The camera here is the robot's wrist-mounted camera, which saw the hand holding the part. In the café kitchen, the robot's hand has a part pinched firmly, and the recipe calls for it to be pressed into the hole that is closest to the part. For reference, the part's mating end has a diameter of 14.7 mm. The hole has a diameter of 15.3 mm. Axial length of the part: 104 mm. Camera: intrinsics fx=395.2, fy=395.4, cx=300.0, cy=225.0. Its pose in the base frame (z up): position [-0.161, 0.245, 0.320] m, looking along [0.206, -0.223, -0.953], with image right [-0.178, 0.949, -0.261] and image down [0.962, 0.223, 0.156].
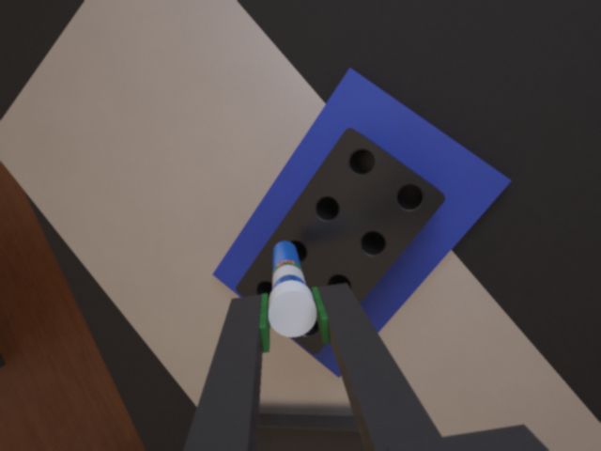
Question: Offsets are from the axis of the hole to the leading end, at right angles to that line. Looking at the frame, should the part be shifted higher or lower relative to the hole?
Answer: Lower

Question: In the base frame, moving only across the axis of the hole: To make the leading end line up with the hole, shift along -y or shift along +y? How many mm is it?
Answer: 0.5 mm +y

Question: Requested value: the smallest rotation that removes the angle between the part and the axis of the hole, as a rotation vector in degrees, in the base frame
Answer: [18, 4, 0]

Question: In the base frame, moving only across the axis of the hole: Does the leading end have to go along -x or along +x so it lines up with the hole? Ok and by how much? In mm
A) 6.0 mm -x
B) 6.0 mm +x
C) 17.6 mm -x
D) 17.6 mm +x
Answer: B

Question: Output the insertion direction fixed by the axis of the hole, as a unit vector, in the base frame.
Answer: [0.00, 0.00, -1.00]

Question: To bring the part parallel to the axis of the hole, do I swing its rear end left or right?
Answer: left

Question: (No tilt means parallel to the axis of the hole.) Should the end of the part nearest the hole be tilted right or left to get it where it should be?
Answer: right
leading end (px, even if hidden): (284, 252)
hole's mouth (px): (295, 252)
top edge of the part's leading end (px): (284, 241)
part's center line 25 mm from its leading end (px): (286, 262)
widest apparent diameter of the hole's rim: 22 px
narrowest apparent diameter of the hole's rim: 21 px
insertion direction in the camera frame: [0.26, -0.16, 0.95]
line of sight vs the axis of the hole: 21°
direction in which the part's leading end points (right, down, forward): [-0.07, -0.15, 0.99]
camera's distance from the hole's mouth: 27.3 cm
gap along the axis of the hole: 26.3 mm
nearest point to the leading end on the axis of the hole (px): (283, 261)
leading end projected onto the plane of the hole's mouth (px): (296, 243)
